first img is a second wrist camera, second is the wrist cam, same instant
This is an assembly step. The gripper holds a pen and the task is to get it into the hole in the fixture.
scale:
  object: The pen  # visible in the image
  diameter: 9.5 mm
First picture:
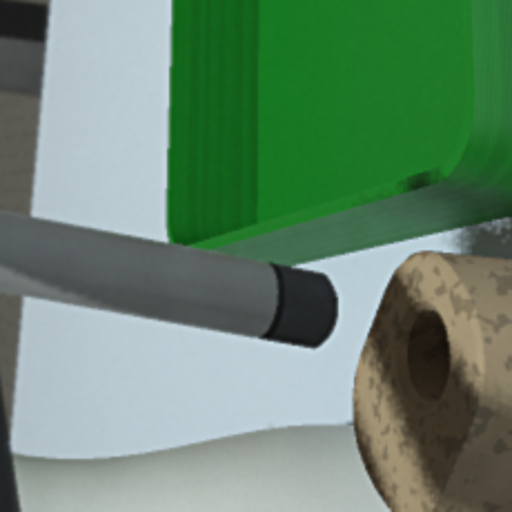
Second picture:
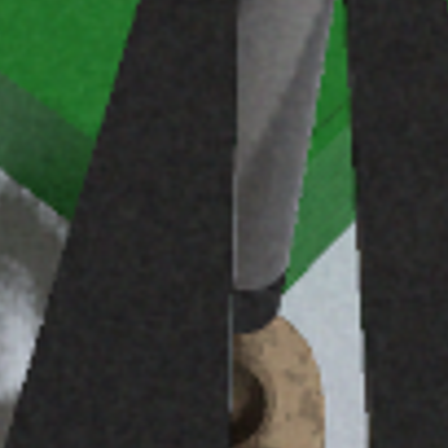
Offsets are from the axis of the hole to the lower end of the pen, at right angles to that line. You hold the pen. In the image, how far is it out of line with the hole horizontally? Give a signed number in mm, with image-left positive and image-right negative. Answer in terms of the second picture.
-2.4 mm
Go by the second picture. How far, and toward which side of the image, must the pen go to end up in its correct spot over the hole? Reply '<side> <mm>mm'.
left 2.4mm
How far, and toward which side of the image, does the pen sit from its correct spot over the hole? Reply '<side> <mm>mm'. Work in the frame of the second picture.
right 2.4mm
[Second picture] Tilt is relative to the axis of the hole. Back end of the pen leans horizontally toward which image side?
Right
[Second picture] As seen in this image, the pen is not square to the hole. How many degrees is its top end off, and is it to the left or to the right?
6 degrees, to the right
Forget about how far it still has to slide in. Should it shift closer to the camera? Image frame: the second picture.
Yes
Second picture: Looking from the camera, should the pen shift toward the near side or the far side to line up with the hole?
Near side
